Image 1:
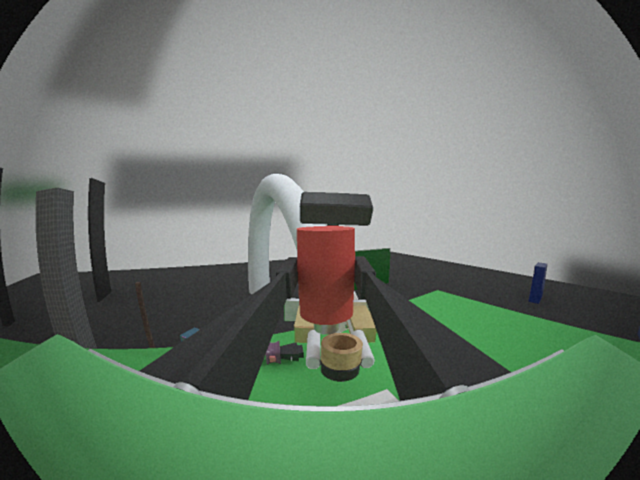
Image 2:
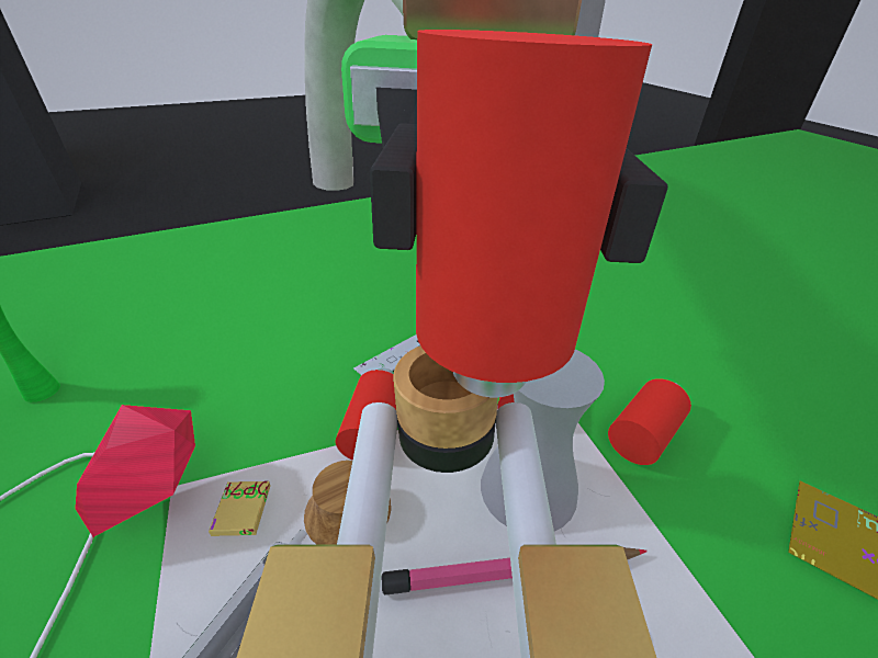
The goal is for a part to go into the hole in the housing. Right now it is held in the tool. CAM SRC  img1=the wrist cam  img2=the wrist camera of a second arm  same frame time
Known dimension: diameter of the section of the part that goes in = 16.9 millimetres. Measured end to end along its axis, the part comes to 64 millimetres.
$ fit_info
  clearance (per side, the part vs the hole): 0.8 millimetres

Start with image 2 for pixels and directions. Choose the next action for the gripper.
Swing the part's tail end 2° left and 2° towards the camera, pivoting on its tip. Move the part 10.1 mm left and 6.5 mm away from the camera. Then slide it straight in.
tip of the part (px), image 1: (326, 328)
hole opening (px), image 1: (342, 342)
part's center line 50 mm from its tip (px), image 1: (326, 252)
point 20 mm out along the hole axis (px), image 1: (344, 313)
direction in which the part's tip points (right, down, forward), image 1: [0.01, 0.99, 0.15]
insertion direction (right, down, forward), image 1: [-0.03, 0.99, 0.11]
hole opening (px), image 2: (446, 372)
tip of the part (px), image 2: (489, 372)
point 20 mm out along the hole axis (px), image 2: (446, 305)
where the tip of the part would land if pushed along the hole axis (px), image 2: (488, 393)
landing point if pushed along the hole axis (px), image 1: (326, 336)
